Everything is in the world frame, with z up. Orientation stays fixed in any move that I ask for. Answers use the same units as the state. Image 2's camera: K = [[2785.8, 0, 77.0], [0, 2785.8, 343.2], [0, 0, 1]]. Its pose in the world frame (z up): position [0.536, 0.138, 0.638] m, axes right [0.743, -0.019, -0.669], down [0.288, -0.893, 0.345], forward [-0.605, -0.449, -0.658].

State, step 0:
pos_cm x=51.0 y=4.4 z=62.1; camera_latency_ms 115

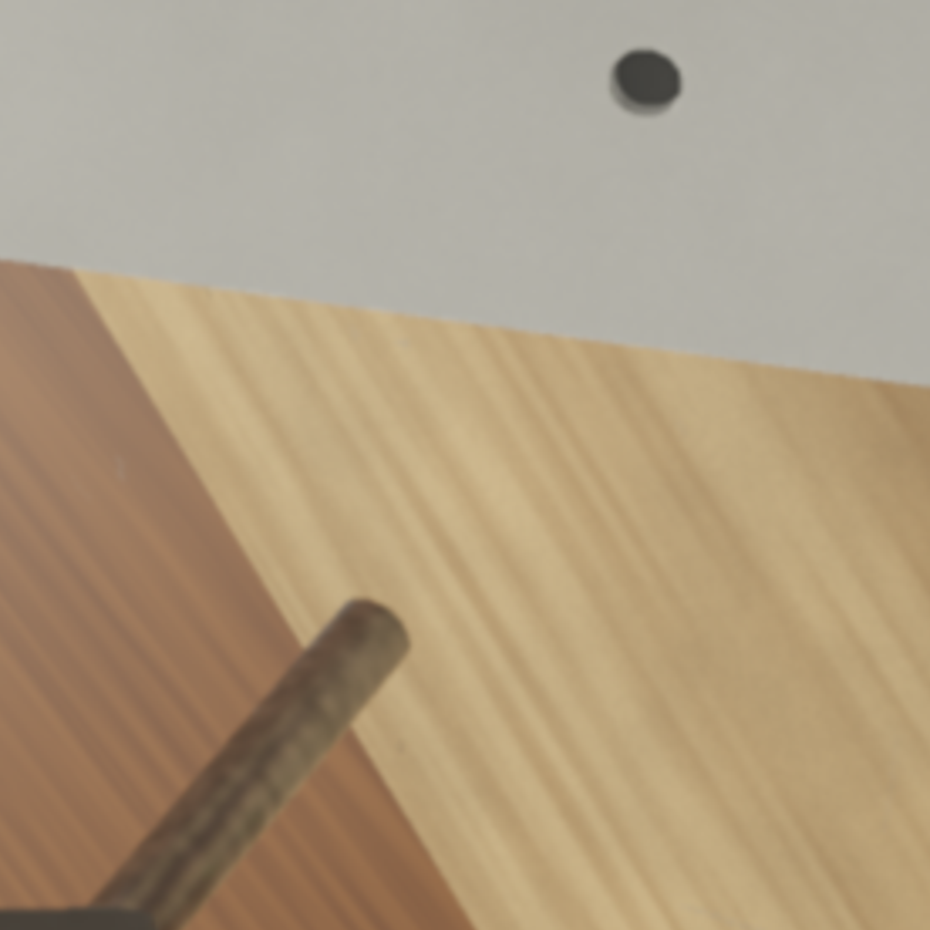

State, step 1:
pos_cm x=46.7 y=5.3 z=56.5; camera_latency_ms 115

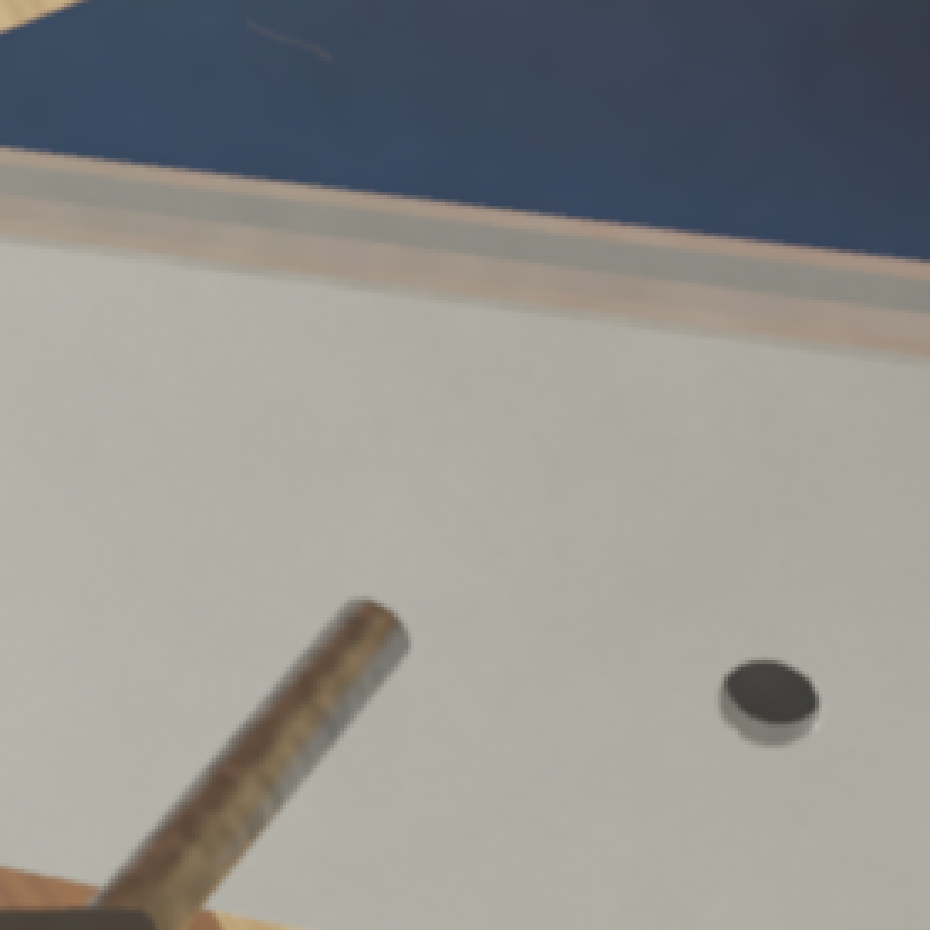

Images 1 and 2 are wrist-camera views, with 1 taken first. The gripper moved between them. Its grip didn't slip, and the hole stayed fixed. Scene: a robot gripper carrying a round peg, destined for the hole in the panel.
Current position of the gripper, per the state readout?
x=46.7 y=5.3 z=56.5

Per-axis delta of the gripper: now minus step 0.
x=-4.3 y=0.9 z=-5.6
